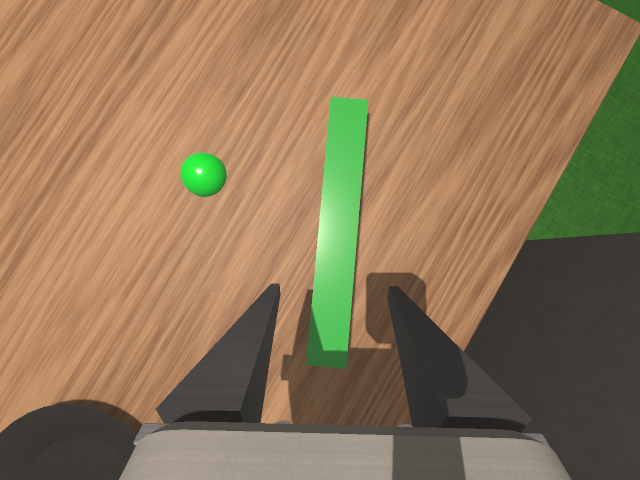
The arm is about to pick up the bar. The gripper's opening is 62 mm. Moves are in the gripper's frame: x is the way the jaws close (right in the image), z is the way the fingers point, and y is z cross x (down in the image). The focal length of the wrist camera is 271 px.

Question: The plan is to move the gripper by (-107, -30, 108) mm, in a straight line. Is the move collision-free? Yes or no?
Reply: Yes

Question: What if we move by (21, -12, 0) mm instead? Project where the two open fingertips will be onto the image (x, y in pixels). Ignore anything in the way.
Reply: (316, 272) and (430, 274)

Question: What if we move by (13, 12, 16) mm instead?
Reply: (304, 286) and (400, 288)
